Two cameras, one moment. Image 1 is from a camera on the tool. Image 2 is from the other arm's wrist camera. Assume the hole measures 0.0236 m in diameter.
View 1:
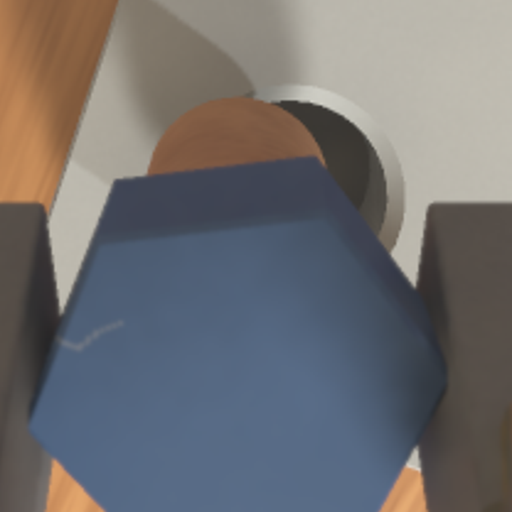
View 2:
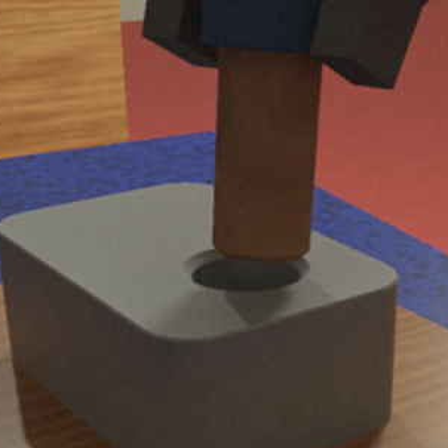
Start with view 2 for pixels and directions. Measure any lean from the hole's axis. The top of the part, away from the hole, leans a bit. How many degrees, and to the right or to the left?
4° to the right
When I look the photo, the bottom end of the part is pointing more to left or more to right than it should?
left
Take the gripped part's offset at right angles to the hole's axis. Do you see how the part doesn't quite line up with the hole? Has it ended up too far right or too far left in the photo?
It's ended up too far right.
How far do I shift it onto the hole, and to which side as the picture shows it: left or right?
3.2 mm to the left
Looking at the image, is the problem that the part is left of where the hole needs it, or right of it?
It's right of it.
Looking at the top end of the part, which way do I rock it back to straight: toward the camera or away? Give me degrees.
Toward the camera, 7°
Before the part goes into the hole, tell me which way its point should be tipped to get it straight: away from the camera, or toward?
Away
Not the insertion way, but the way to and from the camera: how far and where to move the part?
6.1 mm farther from the camera
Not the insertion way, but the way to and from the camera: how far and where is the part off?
6.1 mm too close to the camera
